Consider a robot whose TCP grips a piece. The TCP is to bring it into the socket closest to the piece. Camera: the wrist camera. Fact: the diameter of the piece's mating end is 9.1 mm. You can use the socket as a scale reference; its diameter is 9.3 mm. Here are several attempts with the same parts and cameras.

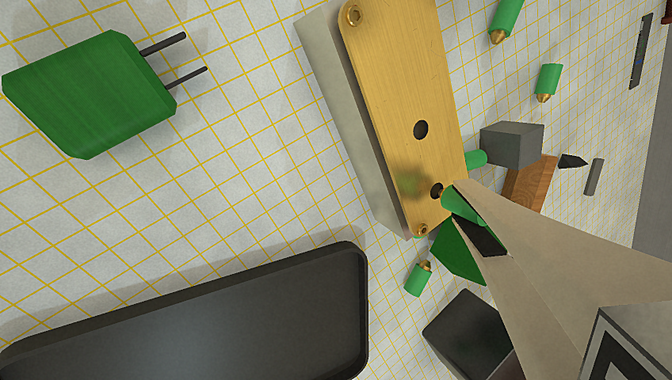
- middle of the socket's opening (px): (436, 191)
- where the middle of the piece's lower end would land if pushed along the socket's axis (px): (436, 191)

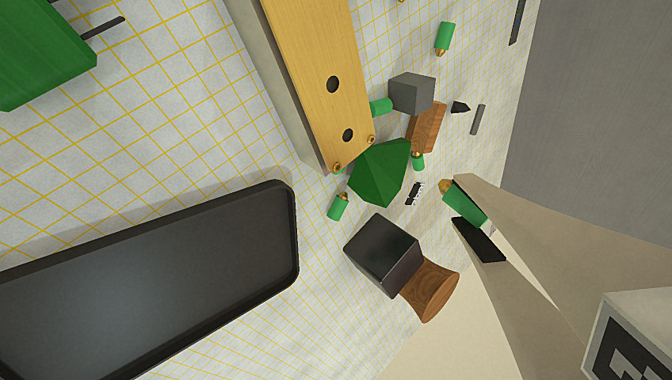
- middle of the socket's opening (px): (347, 135)
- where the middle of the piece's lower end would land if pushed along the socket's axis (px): (349, 137)

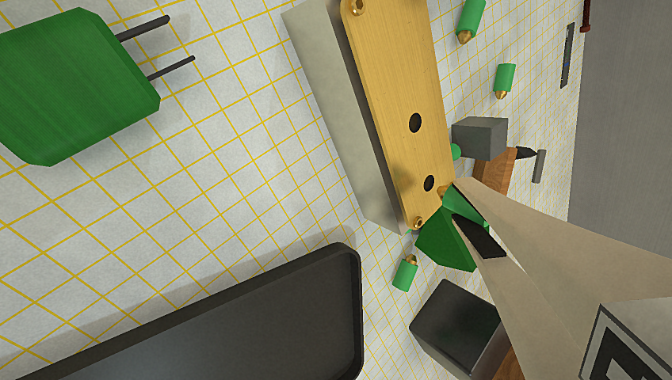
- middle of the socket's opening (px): (429, 183)
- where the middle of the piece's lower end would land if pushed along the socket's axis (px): (425, 185)

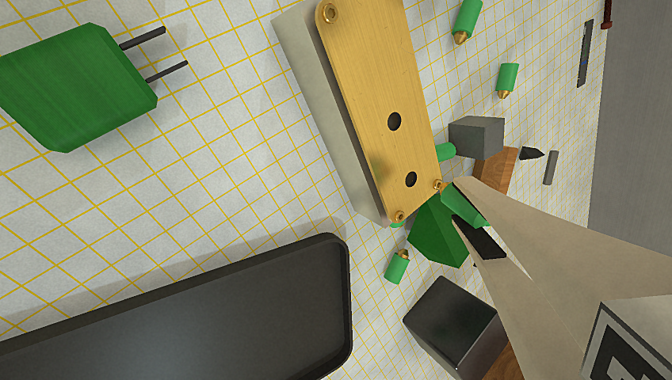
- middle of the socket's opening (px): (411, 179)
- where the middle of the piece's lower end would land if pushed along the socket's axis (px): (414, 176)

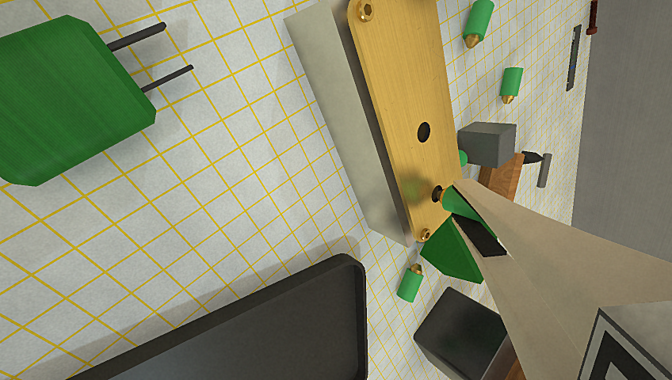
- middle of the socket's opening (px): (437, 193)
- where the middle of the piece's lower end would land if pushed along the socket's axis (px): (437, 193)

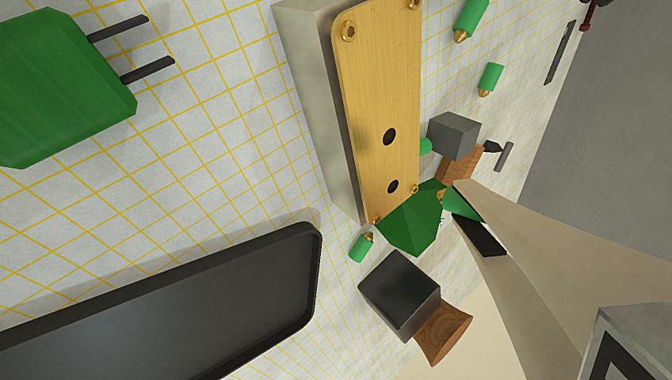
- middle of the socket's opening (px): (393, 186)
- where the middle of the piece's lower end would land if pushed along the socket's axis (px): (399, 171)

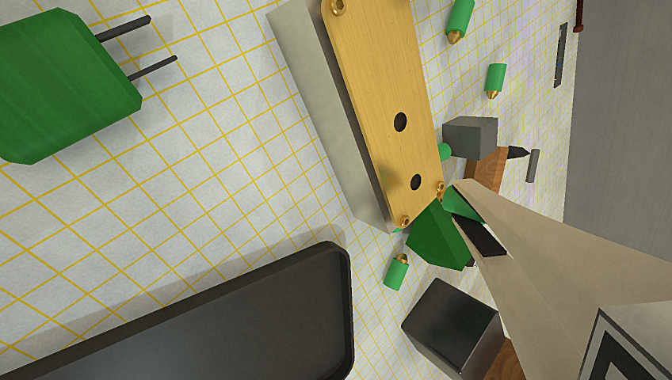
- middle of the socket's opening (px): (415, 182)
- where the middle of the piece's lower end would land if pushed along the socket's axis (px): (417, 188)
